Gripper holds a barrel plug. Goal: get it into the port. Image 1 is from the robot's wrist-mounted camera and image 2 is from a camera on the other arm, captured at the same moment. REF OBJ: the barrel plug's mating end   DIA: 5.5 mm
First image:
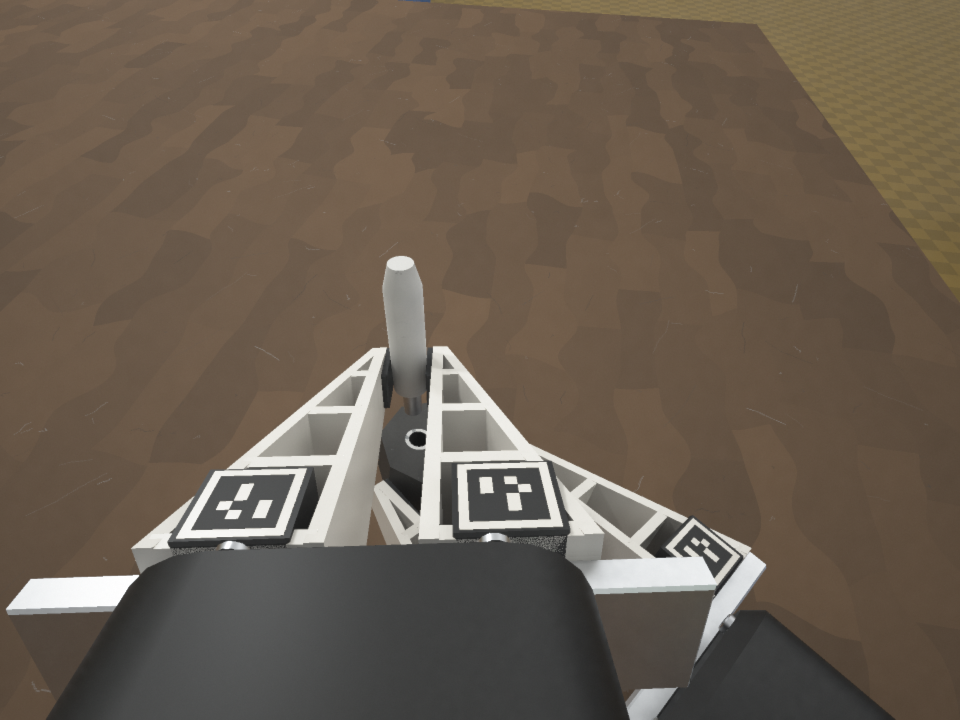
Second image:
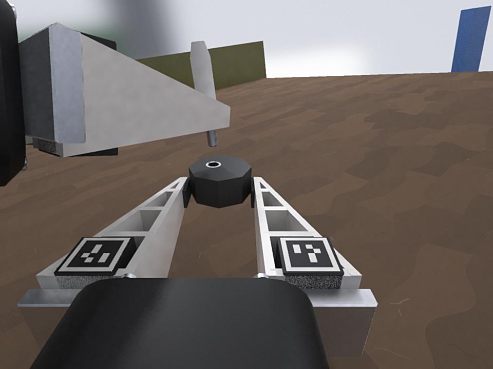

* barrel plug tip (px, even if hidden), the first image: [413, 411]
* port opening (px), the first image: [418, 439]
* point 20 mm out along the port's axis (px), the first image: [424, 394]
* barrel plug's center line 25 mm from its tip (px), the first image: [408, 349]
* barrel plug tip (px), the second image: [213, 146]
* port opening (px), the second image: [213, 164]
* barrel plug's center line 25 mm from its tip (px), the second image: [206, 100]
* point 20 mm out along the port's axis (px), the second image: [211, 129]
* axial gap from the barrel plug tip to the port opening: 9.5 mm
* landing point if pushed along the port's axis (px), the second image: [214, 161]
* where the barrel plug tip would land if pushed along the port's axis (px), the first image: [411, 431]

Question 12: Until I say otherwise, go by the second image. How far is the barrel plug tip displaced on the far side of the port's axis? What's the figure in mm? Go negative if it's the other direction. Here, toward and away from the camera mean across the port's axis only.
3.8

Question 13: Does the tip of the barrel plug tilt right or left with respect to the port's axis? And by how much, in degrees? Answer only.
5.5° right

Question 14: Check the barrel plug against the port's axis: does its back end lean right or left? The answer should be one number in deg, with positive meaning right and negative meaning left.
-5.5

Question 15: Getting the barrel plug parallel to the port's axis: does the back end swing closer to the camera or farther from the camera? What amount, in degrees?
5.7° closer

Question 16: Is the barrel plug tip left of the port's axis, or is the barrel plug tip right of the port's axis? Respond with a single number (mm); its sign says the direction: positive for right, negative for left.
0.4
